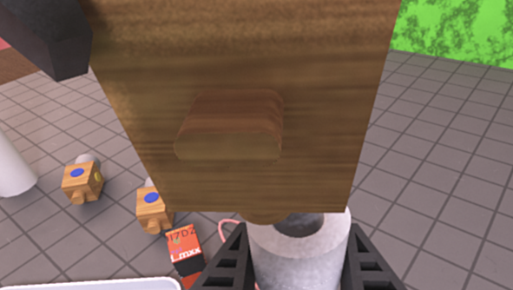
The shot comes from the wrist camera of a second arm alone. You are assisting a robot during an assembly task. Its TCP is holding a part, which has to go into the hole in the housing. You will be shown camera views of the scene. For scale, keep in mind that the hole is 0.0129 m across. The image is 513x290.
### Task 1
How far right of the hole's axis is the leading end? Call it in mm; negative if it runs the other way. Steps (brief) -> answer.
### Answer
Leading end at (265, 204), hole at (297, 215)
Gap along the axis ≈ 9.0 mm
Pushed straight in, it lands at (268, 231)
Its miss has a component of 30.3 px left
Scale that way ≈ 4.23 px/mm
Offset = 30.3 / 4.23 = 7.2 mm
Final answer: -7.2
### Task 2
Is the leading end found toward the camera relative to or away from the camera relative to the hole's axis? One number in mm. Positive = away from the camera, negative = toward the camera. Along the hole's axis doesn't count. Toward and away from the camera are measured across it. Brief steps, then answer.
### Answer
Leading end at (265, 204), hole at (297, 215)
Gap along the axis ≈ 9.0 mm
Pushed straight in, it lands at (268, 231)
Its miss has a component of 15.0 px toward the camera
Scale that way ≈ 3.17 px/mm
Offset = 15.0 / 3.17 = 4.7 mm
Final answer: -4.7
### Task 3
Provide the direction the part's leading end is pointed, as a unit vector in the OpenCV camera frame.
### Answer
[0.05, 0.70, 0.71]
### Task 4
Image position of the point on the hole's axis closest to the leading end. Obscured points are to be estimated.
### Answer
(297, 187)
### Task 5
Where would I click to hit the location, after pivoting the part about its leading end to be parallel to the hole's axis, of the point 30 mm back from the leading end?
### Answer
(251, 57)
